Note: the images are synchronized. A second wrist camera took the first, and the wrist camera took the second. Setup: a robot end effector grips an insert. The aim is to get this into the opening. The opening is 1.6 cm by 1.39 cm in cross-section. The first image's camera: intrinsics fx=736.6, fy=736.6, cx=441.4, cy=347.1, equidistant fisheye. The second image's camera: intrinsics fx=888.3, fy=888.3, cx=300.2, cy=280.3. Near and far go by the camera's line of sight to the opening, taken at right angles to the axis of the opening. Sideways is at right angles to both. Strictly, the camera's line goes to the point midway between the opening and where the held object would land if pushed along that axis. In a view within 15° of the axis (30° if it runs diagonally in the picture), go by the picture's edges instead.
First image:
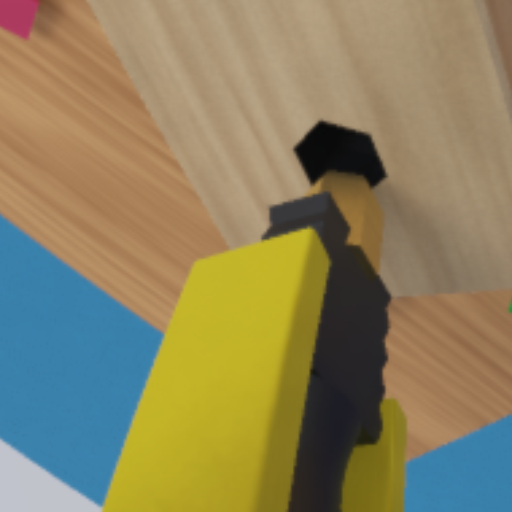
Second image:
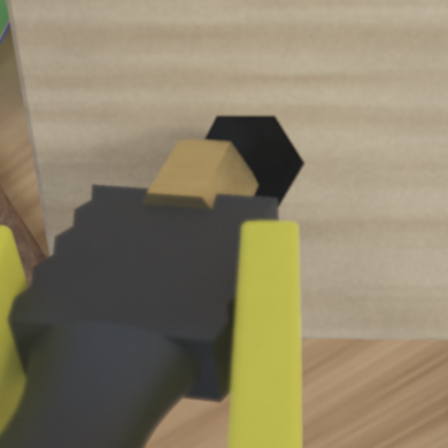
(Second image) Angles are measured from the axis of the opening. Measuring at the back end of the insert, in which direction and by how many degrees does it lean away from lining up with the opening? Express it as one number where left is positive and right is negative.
+5°
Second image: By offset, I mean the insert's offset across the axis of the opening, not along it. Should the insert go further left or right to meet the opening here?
right
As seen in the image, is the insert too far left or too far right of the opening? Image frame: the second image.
Too far left
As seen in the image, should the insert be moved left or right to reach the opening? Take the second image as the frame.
Right
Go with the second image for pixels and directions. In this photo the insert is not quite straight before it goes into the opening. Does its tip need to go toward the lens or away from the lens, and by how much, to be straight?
Away from the lens, 12°
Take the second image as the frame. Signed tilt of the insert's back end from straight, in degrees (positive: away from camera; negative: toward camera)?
+12°
